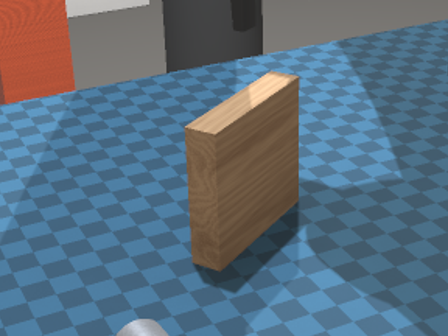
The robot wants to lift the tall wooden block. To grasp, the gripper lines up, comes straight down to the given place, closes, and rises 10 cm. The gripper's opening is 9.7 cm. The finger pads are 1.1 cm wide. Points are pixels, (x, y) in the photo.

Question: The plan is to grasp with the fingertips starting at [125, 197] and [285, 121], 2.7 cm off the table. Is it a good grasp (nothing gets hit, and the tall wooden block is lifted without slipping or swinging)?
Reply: No
